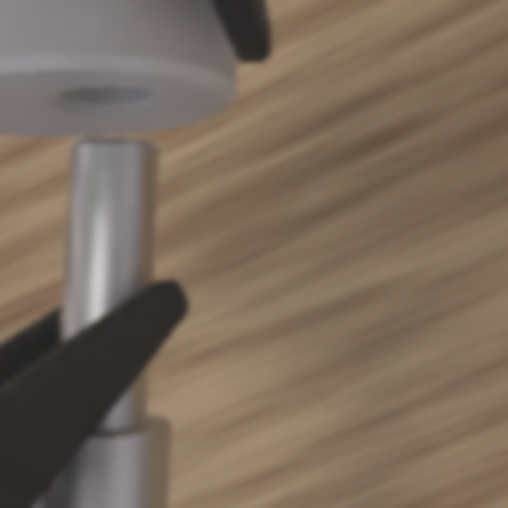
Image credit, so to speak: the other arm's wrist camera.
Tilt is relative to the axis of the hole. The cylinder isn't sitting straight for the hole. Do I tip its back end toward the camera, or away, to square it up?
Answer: Toward
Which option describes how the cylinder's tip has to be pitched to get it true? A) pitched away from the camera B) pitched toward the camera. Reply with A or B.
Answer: A
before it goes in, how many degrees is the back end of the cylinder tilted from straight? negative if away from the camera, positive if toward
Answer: -5°
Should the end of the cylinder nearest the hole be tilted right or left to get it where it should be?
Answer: left
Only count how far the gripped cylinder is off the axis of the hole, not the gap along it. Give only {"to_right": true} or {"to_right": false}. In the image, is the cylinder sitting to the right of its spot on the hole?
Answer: {"to_right": true}
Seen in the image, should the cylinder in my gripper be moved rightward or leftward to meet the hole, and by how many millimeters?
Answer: Leftward, 1.2 mm
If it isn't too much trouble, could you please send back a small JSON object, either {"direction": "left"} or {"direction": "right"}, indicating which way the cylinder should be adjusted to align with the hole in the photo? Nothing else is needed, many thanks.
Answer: {"direction": "left"}
